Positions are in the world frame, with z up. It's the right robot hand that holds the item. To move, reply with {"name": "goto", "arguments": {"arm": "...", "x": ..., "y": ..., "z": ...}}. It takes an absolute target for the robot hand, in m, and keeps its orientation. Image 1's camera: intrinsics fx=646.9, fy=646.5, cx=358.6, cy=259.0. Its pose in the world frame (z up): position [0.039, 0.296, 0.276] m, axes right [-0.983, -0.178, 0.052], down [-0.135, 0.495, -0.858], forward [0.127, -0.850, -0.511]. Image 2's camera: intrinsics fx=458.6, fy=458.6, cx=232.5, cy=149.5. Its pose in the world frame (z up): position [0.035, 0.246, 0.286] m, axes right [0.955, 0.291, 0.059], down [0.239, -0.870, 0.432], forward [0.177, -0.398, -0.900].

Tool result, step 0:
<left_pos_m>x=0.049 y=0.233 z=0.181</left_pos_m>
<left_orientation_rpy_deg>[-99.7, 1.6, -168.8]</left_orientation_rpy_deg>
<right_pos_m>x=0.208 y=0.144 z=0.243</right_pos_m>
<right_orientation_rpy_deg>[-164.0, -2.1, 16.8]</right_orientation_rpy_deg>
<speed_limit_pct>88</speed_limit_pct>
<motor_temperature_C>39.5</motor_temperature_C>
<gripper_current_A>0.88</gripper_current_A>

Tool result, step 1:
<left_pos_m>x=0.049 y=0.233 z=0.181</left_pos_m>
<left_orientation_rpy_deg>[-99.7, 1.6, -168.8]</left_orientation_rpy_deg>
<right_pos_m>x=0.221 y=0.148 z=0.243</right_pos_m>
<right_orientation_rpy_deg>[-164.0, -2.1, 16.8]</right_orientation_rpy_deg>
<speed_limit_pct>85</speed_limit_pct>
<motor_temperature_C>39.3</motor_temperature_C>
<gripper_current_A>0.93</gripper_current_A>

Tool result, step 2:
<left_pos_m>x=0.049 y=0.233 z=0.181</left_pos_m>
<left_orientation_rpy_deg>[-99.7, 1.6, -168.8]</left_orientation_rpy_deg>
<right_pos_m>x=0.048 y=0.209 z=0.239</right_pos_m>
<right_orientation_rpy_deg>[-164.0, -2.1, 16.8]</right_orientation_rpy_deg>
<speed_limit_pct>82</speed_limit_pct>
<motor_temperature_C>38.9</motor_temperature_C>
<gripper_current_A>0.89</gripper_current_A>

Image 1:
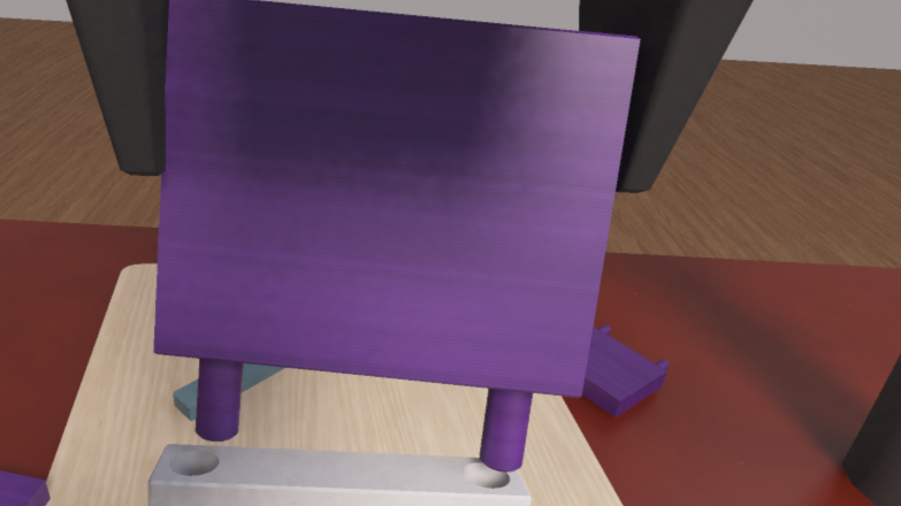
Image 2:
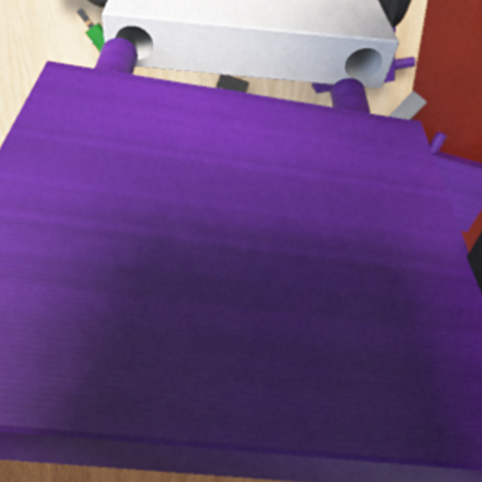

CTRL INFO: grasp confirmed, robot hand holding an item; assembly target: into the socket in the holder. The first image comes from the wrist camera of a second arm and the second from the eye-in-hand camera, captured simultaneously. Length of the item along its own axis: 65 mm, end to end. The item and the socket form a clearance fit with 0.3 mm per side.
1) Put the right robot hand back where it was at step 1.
{"name": "goto", "arguments": {"arm": "right", "x": 0.221, "y": 0.148, "z": 0.243}}
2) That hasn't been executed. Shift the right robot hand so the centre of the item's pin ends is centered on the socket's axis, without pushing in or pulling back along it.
{"name": "goto", "arguments": {"arm": "right", "x": 0.050, "y": 0.212, "z": 0.240}}
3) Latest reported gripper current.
0.89 A
